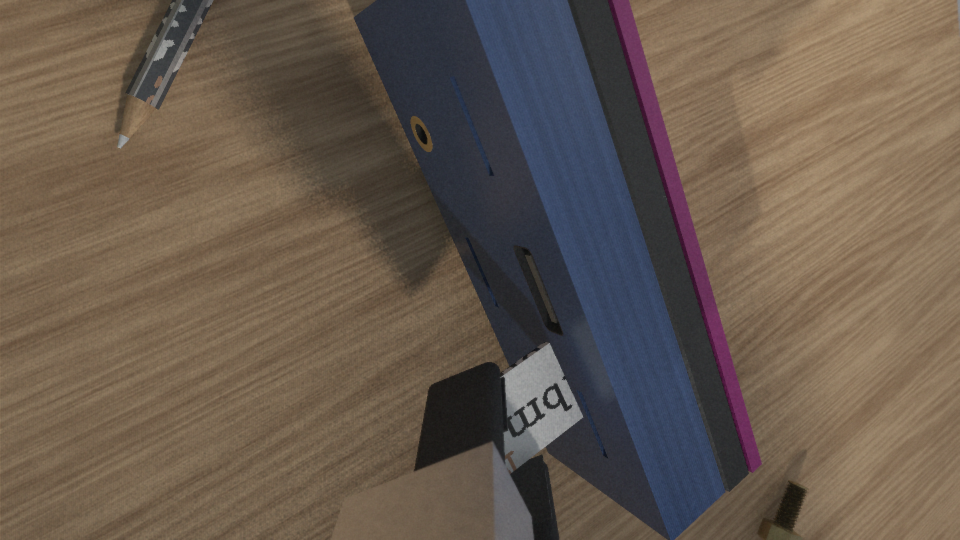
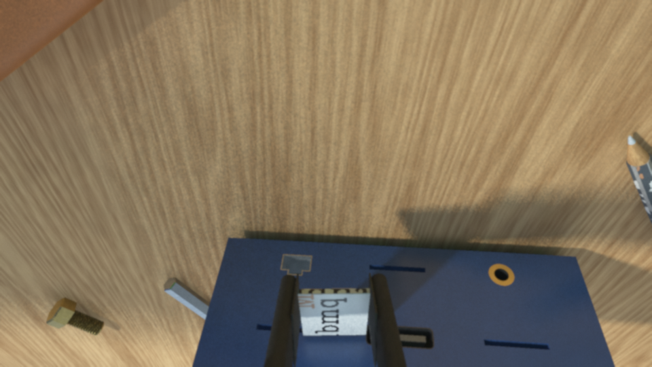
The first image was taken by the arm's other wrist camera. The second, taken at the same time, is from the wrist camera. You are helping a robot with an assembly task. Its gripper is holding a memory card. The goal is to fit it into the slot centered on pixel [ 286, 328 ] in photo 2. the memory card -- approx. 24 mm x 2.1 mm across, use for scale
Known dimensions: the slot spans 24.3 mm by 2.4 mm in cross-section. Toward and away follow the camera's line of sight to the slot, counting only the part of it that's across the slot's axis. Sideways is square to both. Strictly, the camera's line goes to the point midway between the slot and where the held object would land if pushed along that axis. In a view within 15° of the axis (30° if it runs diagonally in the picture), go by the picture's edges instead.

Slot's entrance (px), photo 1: (592, 424)
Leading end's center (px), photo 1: (565, 379)
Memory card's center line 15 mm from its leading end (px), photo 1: (521, 411)
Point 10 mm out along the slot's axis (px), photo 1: (566, 445)
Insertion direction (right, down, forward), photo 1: [0.80, -0.49, 0.35]
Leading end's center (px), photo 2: (334, 332)
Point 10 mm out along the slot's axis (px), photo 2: (284, 317)
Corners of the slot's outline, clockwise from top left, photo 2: (257, 323), (317, 327), (316, 333), (256, 329)
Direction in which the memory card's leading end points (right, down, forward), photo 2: [0.02, 0.68, 0.73]
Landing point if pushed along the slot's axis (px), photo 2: (334, 336)
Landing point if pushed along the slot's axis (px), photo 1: (574, 372)
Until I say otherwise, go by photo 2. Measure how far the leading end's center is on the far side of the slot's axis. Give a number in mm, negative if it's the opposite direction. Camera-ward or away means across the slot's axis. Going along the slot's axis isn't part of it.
-5.7
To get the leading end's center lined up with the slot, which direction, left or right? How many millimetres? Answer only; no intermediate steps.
Left, 18.4 mm
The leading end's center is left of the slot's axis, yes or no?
No
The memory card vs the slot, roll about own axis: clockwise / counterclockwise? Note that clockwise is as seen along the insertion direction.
Counterclockwise
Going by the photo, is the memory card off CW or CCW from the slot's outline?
It's off 5° CCW.
